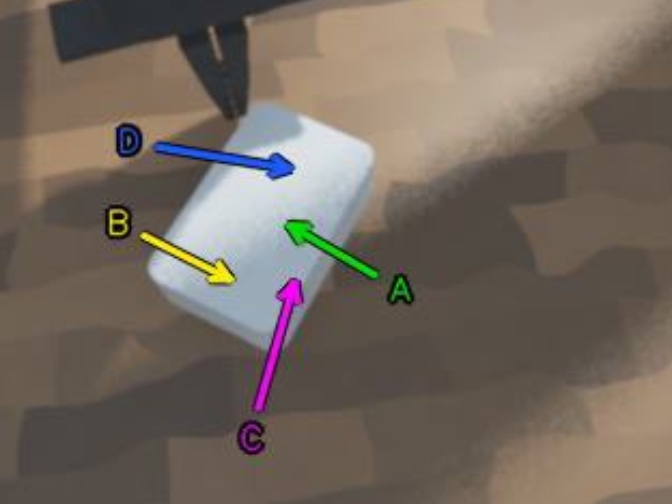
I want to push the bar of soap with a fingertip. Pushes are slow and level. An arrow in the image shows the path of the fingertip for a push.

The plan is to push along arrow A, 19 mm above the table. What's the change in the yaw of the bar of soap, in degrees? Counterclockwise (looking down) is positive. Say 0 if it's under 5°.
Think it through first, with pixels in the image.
The push goes from (375, 275) to (289, 225).
In the image, it goes mostly left.
The center of mass is at (268, 222). Projected to the push's height, it's at (266, 214).
The push's line passes through the center of mass.
Pushing left, through the center of mass, slides it with almost no turn.
Answer: 0
